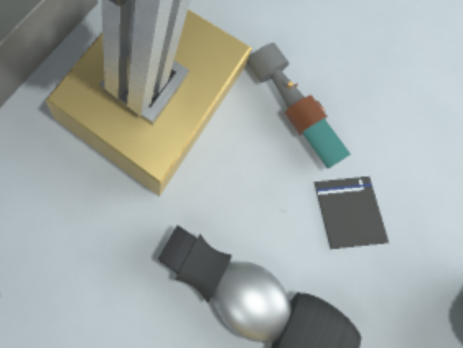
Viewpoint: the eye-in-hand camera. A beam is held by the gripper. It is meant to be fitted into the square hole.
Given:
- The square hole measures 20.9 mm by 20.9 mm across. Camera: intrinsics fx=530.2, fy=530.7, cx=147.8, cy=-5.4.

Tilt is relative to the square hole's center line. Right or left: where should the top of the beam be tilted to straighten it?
left
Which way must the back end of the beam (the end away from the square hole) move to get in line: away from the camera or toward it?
Away from the camera
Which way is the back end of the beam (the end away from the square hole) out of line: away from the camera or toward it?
Toward it
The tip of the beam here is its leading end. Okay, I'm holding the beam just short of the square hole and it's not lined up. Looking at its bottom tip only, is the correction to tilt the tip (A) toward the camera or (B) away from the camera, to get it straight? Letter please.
A
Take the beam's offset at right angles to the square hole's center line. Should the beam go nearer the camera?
No
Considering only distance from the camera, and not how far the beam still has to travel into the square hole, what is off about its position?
It is too close to the camera
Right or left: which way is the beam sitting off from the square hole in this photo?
left
